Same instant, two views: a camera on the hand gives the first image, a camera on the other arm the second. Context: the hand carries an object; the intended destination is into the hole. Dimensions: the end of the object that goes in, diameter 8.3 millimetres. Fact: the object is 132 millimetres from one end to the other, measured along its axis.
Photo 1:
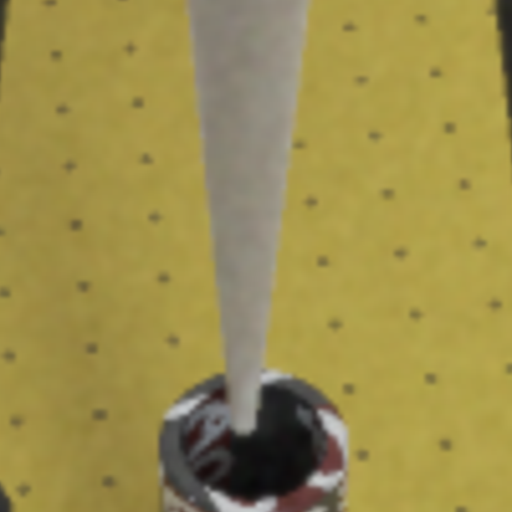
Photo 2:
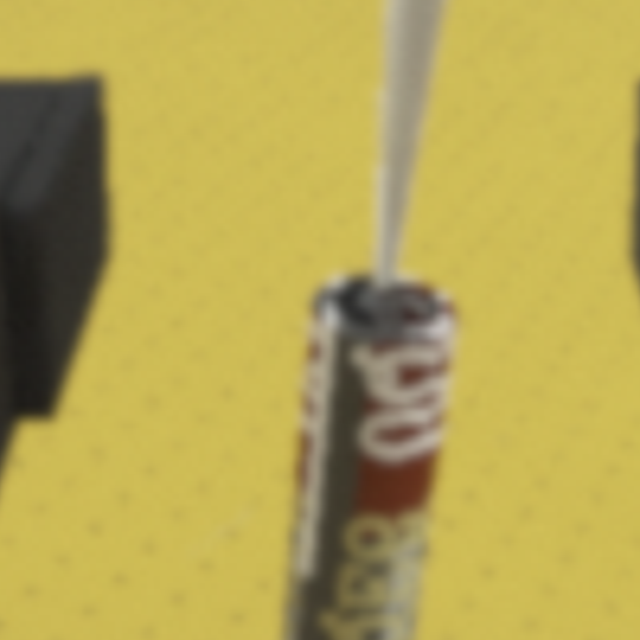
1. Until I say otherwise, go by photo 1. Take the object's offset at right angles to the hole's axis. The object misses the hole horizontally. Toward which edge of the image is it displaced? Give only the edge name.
left

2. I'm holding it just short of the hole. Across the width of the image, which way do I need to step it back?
To the right.

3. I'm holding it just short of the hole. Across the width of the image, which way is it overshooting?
To the left.
